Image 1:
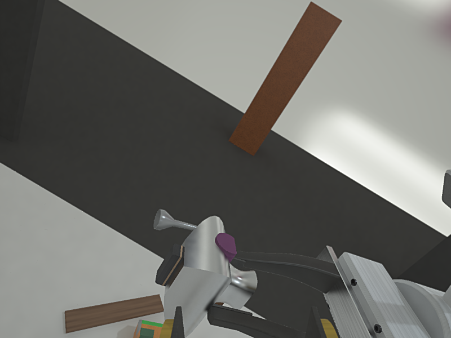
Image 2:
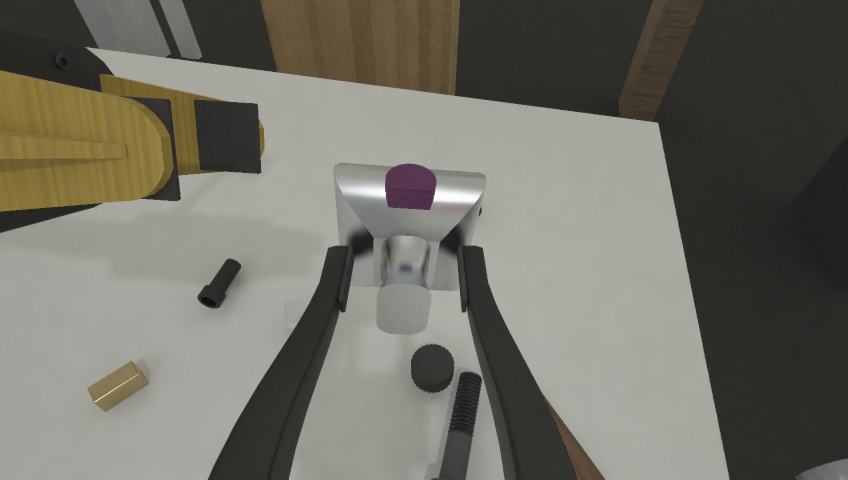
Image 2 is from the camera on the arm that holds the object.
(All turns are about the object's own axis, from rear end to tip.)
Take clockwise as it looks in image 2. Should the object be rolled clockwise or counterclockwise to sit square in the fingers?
counterclockwise
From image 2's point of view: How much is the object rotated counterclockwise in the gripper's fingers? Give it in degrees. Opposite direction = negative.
-5
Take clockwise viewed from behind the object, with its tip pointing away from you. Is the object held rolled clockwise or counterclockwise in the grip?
clockwise
